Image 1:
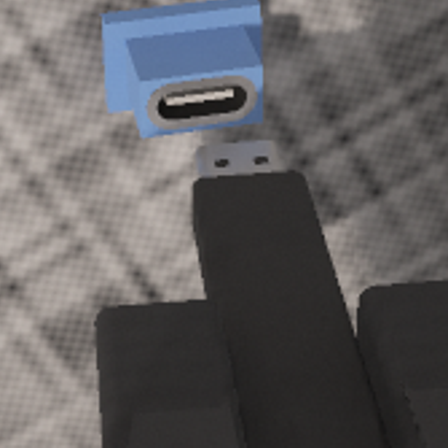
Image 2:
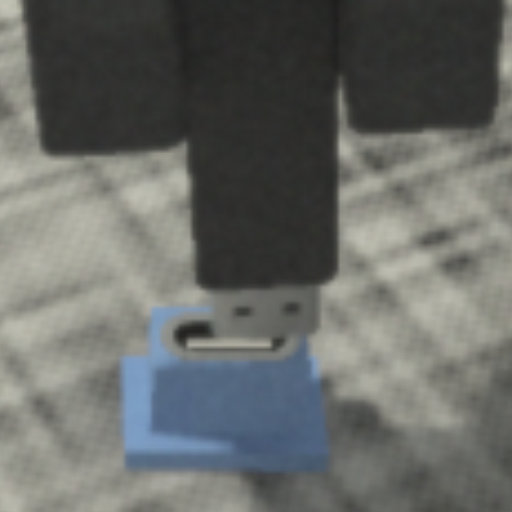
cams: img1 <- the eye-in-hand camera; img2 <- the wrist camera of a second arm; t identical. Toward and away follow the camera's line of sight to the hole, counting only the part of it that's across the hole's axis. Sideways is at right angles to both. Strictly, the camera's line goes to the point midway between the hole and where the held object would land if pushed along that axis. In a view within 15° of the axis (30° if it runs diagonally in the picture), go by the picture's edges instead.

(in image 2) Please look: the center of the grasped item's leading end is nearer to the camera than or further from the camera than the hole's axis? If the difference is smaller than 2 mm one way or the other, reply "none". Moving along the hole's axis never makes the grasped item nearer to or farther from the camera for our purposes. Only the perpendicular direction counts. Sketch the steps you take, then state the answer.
Image 2: tip at [266, 328], hole at [230, 336]
Image 1: tip at [236, 152], hole at [202, 102]
Let g be the gap along the axis, d the offset away from image 2's camera, and s the offset to the right in image 2
s ≈ 2.7 mm
In image 2 it looks 0.9 mm out along the axis: 0.69 g + 0.73 d - 0.01 s = 0.9
In image 1 it looks 5.5 mm out along the axis: 0.58 g - 0.73 d + 0.36 s = 5.5
Solving: g = 4.3 mm, d = -2.8 mm
Final answer: Nearer
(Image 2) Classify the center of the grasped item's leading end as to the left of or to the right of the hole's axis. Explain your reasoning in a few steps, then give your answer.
Tip at [266, 328], hole at [230, 336]
Gap along the axis ≈ 4.3 mm
Pushed straight in, it lands at [262, 366]
Its miss has a component of 35.1 px to the right
Scale that way ≈ 12.88 px/mm
Offset = 35.1 / 12.88 = 2.7 mm
Final answer: Right
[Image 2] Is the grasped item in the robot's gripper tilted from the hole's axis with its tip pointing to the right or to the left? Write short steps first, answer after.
Tip at [266, 328]
30 mm back along its center line: [255, 18]
If it were straight, that would be at [303, 17]
The difference has a component of 47.1 px to the left
At about 15.22 px/mm, that's 47.1 / 15.22 = 3.1 mm
Its rear end leans asin(3.1 / 30) = 6° that way, so its tip points to the right
Final answer: Right
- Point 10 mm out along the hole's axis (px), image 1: [227, 163]
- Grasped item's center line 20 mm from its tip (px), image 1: [272, 298]
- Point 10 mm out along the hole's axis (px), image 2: [239, 246]
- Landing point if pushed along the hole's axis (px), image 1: [225, 126]
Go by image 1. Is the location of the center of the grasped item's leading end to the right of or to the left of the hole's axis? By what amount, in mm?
1.2 mm right
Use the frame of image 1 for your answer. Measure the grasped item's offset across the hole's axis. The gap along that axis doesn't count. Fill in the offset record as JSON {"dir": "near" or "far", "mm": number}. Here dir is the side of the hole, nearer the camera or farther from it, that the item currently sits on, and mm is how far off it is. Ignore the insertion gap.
{"dir": "far", "mm": 3.7}
